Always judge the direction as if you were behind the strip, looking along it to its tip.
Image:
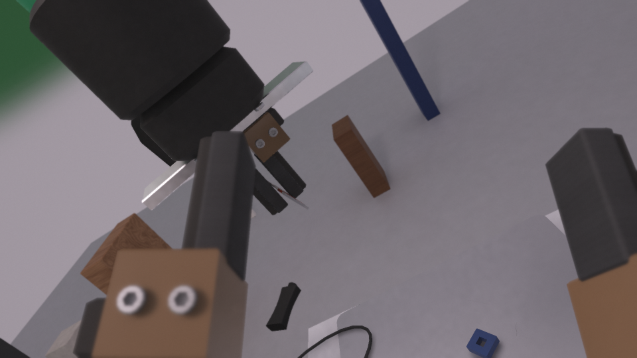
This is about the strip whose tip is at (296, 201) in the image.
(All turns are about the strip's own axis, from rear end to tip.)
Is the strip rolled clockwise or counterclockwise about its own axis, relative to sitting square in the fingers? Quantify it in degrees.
clockwise, 15.3°
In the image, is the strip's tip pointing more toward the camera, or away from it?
toward
